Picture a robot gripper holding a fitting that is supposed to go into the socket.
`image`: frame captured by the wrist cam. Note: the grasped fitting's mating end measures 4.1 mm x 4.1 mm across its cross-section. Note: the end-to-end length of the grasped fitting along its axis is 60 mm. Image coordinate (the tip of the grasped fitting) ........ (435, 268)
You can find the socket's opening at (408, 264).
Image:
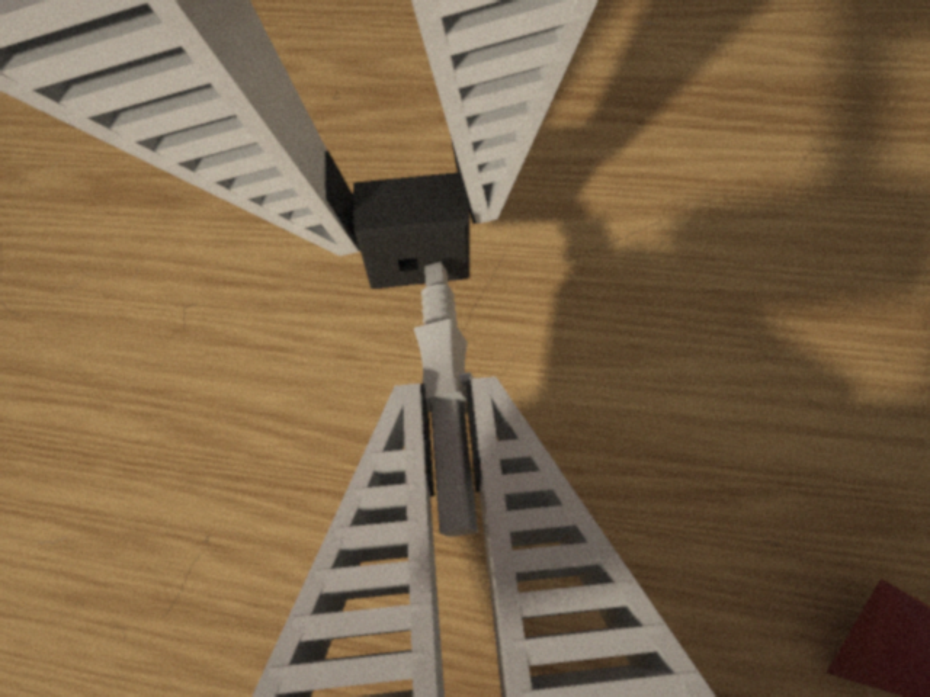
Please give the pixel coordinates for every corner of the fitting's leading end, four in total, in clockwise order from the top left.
(424, 266), (441, 261), (446, 271), (430, 275)

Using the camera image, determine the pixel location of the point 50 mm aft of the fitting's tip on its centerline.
(454, 477)

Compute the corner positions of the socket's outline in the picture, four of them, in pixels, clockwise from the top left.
(397, 259), (417, 257), (418, 269), (399, 271)

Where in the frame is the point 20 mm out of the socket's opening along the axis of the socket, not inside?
(415, 336)

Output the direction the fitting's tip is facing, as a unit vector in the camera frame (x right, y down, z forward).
[-0.10, -0.88, 0.47]

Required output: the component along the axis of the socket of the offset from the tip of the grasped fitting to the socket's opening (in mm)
2 mm

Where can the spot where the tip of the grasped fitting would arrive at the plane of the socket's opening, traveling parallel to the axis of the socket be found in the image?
(434, 261)

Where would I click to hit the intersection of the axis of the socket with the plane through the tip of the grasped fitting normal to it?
(409, 271)

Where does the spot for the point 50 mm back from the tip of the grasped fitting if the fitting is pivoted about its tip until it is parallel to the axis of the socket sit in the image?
(462, 475)

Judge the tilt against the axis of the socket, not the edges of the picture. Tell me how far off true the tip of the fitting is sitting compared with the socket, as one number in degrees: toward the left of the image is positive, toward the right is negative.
-2°

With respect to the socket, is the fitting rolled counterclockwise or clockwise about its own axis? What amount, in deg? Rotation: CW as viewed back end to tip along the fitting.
Can't tell exactly from this view: probably between 6° clockwise and 26° counterclockwise. A closer look or another angle would help.

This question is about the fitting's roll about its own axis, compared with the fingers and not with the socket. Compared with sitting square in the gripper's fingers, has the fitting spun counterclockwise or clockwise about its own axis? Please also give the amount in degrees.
Unclear from this view: probably between 1° counterclockwise and 33° counterclockwise. I'd look again from closer, or from another side.

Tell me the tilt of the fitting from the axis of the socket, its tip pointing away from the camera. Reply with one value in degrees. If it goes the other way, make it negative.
-1

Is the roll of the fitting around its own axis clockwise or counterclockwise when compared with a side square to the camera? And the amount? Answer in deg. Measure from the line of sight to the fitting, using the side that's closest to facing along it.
Unclear from this view: somewhere between 5° clockwise and 27° counterclockwise. A closer look or another angle would help.
